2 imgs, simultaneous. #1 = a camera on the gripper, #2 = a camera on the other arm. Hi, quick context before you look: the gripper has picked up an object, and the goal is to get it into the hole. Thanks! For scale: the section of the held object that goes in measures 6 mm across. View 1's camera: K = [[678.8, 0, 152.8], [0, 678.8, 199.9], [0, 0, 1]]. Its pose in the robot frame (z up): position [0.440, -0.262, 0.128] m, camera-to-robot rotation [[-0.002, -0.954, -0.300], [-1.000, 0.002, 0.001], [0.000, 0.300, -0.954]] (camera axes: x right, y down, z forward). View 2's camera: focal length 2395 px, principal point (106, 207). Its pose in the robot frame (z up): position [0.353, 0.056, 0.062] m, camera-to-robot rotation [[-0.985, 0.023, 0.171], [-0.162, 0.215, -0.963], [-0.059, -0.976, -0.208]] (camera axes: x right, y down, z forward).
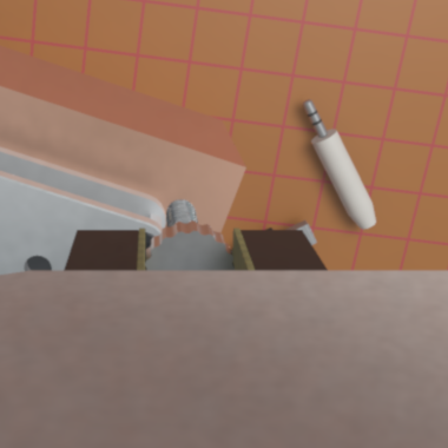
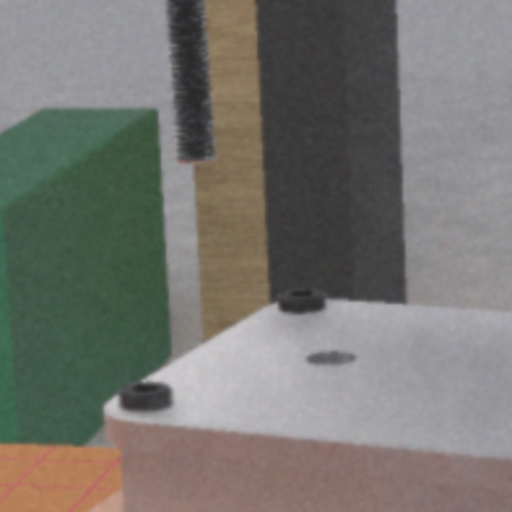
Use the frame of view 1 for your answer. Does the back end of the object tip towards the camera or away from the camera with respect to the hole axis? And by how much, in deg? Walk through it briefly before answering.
If it were straight, the object would be seen about 19° from end-on
It's seen about 18° from end-on
Its back end leans 19 - 18 = 1° towards the camera, so its tip points away from the camera
Answer: Towards, 1°
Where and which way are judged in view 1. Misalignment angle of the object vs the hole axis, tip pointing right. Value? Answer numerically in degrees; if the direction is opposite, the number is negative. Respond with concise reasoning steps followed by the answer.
Tip at (180, 212)
20 mm back along its center line: (186, 248)
If it were straight, that would be at (185, 249)
The difference has a component of 0.4 px right
At about 5.78 px/mm, that's 0.4 / 5.78 = 0.1 mm
Its back end leans asin(0.1 / 20) = 0° that way
Answer: 0
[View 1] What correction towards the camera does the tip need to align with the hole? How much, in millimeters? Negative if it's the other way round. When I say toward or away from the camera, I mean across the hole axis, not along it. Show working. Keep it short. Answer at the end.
View 1: tip at (180, 212), hole at (37, 268)
View 2: tip at (195, 160), hole at (330, 358)
Let g be the gap along the axis, d the offset away from view 1's camera, and s the offset to the right in view 1
s ≈ 28.1 mm
In view 1 it looks -20.4 mm out along the axis: 0.42 g + 0.89 d - 0.18 s = -20.4
In view 2 it looks 28.1 mm out along the axis: 0.96 g - 0.08 d + 0.26 s = 28.1
Solving: g = 19.5 mm, d = -26.4 mm
Answer: -26.4
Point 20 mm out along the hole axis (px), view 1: (22, 306)
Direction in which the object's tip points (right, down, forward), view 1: [-0.01, -0.28, 0.96]
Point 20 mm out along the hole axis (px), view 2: (324, 203)
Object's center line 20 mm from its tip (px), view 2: (186, 16)
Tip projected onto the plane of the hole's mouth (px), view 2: (203, 295)
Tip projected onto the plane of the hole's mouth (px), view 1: (177, 185)
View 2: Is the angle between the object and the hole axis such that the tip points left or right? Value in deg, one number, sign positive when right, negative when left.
1
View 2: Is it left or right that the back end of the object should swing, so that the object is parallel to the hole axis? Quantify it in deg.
Right, 1°
